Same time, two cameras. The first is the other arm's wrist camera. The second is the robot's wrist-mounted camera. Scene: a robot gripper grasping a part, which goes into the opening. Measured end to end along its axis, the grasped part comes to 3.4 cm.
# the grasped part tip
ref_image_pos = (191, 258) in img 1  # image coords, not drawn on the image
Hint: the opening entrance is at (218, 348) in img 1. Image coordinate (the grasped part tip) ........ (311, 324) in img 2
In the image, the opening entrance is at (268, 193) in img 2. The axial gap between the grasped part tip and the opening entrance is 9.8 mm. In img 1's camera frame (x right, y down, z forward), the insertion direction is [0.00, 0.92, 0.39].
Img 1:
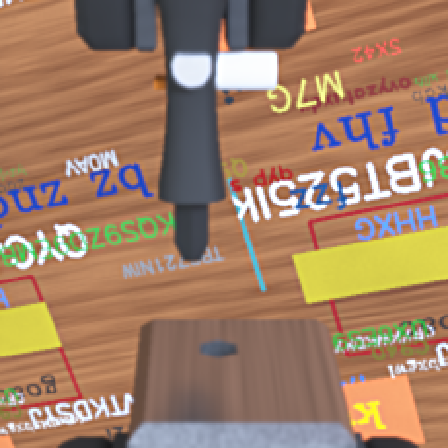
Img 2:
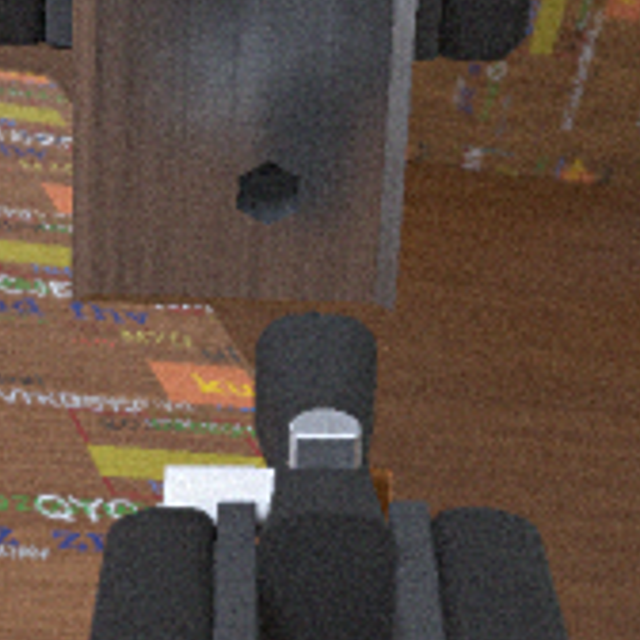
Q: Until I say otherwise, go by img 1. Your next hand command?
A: Move the part 3 mm right and 6 mm towards the camera. Then slide it straight in.
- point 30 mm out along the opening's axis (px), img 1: (219, 112)
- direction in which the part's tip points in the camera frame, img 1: [0.00, 0.92, 0.39]
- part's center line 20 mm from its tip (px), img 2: (319, 471)
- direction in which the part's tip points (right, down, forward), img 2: [0.01, -0.42, 0.91]
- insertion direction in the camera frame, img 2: [0.01, -0.42, 0.91]
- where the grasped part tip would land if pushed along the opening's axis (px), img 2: (308, 263)
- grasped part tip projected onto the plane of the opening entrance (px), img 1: (192, 329)
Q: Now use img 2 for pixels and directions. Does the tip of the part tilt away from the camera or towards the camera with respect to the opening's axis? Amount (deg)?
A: 0°
